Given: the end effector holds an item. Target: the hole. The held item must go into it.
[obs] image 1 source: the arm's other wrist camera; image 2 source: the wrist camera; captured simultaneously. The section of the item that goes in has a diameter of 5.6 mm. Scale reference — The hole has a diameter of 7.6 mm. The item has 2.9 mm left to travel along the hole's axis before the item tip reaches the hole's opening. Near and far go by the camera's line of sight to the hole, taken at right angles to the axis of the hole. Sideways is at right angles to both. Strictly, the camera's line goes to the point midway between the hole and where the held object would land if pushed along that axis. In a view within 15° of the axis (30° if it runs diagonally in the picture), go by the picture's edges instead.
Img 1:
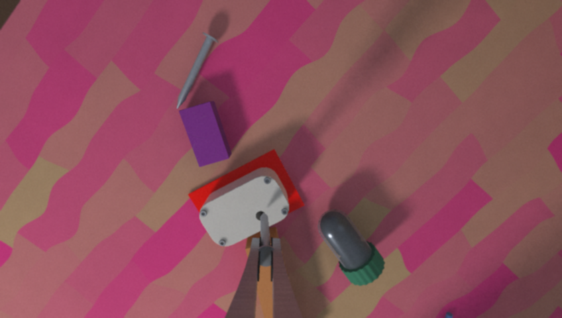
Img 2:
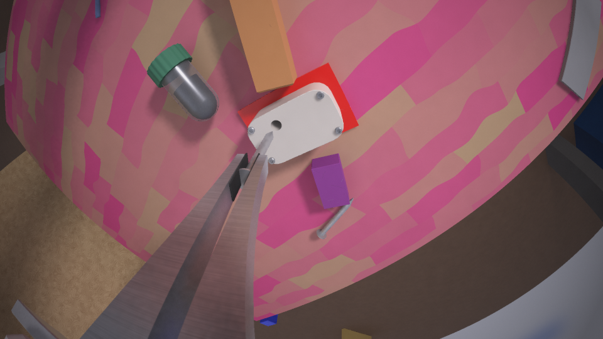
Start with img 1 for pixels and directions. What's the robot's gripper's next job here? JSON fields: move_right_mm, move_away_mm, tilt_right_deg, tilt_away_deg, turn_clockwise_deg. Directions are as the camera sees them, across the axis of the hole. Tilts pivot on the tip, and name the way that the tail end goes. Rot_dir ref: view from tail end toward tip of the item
{"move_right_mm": -2.2, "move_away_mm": 3.6, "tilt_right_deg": -2, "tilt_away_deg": 0, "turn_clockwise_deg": 0}
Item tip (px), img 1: (263, 213)
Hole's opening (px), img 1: (260, 215)
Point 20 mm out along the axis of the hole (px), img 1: (259, 228)
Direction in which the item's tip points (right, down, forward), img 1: [-0.07, -0.23, 0.97]
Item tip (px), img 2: (272, 131)
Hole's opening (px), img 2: (276, 125)
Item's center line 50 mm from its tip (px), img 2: (249, 172)
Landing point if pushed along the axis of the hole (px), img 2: (272, 130)
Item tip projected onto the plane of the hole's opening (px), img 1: (264, 211)
